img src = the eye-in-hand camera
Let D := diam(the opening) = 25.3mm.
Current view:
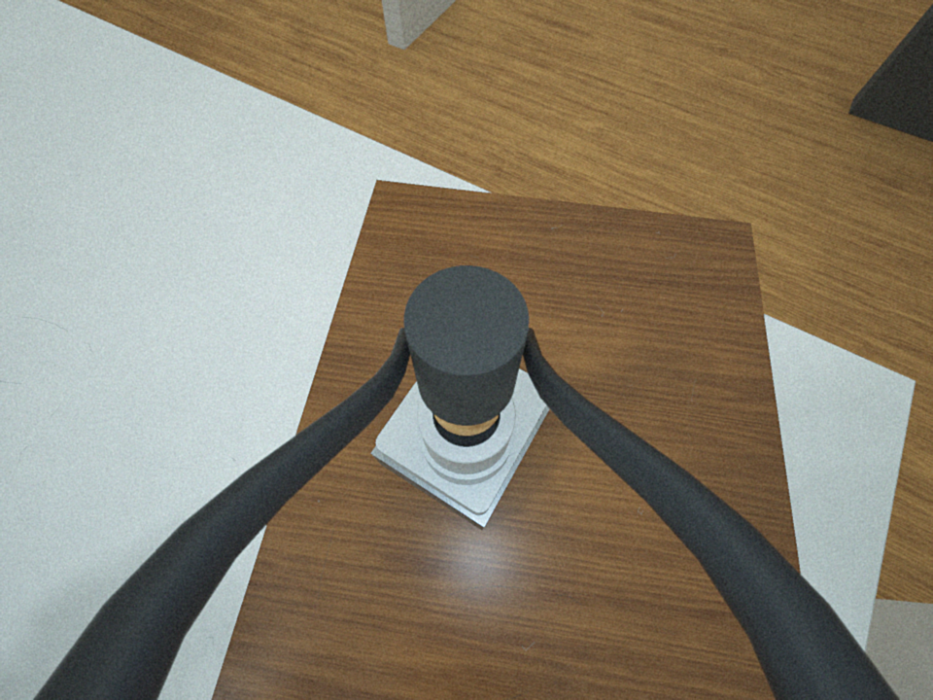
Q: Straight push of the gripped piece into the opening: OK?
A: Yes. It's lined up and straight, so slide it straight in.
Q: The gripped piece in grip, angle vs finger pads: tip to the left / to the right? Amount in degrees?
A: 0°
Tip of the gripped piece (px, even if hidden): [466, 402]
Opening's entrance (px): [466, 413]
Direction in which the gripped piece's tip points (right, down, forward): [0.00, 0.42, 0.91]
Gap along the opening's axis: 13.4 mm
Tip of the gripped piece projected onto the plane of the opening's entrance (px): [466, 413]
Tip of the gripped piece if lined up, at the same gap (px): [466, 402]
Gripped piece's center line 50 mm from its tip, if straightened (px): [466, 340]
